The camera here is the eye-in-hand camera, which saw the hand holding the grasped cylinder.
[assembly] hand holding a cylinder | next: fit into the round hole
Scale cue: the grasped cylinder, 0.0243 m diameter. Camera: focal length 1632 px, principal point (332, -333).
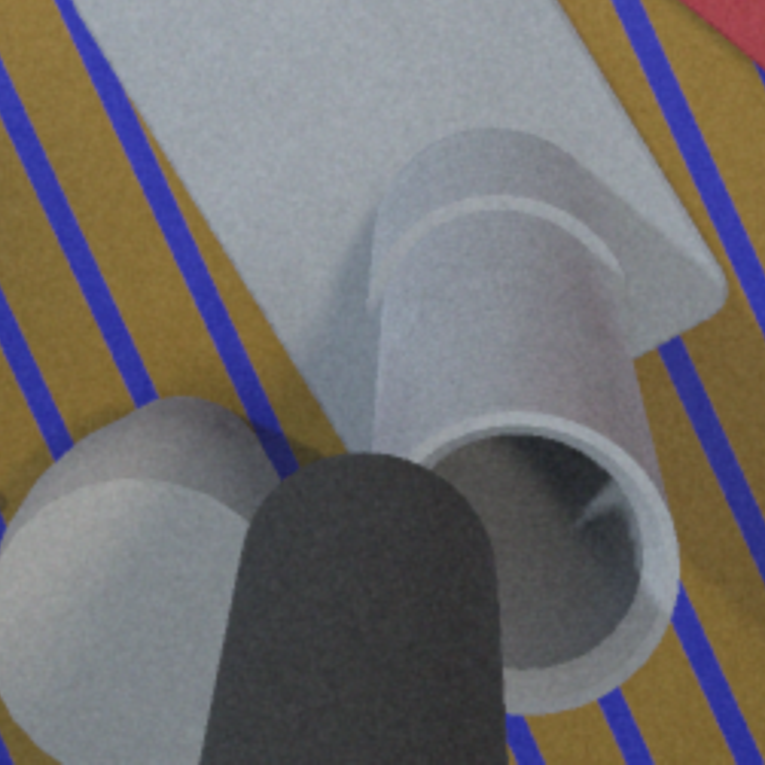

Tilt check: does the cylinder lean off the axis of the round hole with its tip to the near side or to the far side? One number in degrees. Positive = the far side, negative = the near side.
0

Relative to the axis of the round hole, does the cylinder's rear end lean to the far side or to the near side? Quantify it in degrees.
0 deg

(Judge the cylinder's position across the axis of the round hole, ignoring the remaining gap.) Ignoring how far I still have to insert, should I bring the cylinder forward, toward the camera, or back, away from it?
I should bring it back.

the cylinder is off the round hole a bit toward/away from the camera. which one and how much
toward, 5 mm
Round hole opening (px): (520, 564)
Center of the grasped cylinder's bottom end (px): (367, 577)
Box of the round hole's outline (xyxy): [398, 445, 644, 682]
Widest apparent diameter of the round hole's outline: 250 px
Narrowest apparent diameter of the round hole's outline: 235 px
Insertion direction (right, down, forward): [0.06, -0.06, 1.00]
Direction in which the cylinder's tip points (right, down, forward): [0.06, -0.06, 1.00]
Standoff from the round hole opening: 11 mm
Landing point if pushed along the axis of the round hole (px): (372, 508)
